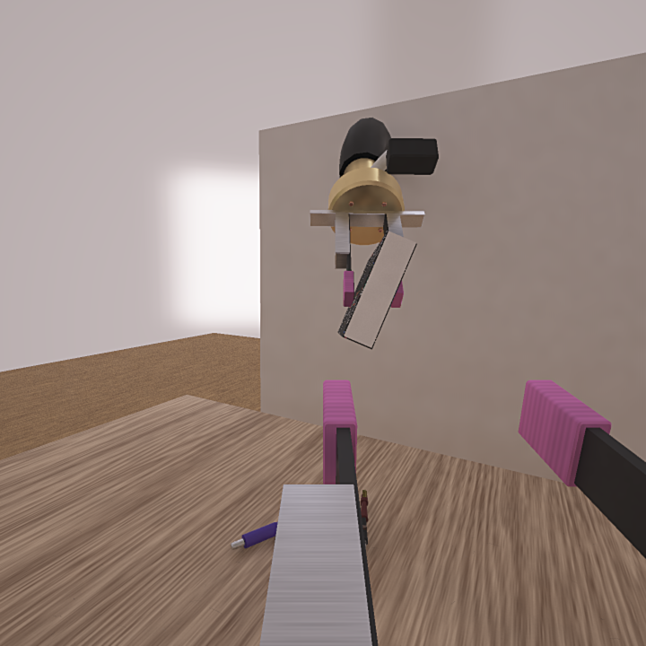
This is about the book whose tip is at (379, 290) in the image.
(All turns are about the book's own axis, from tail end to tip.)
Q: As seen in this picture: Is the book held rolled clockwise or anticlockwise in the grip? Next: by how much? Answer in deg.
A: clockwise, 22 degrees

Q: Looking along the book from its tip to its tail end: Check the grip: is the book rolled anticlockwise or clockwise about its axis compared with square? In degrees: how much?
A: clockwise, 22 degrees
